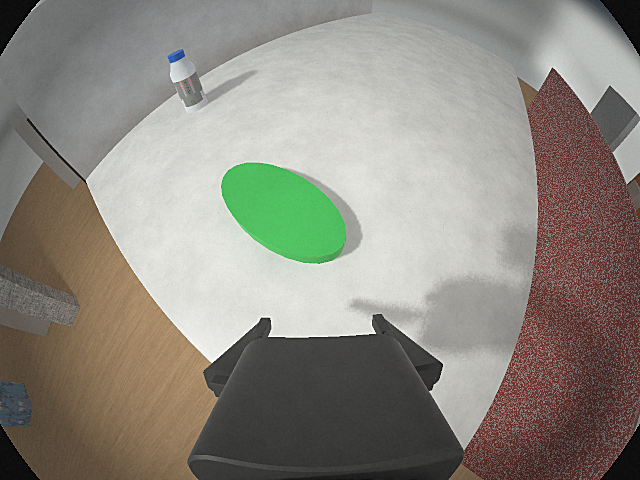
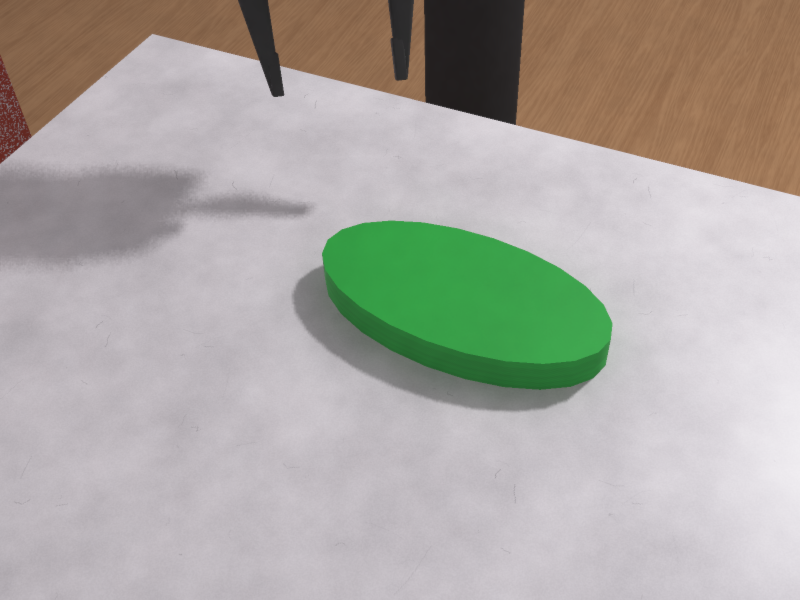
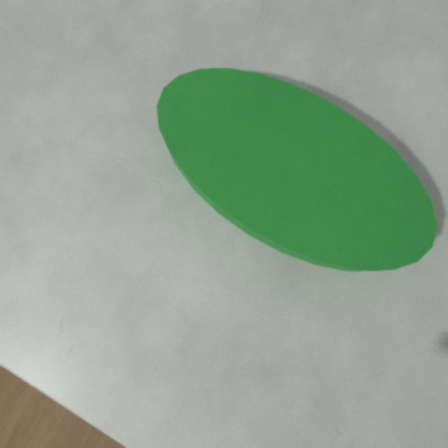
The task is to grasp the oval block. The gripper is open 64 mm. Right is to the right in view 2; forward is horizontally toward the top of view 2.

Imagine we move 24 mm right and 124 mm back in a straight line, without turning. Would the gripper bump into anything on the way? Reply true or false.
false
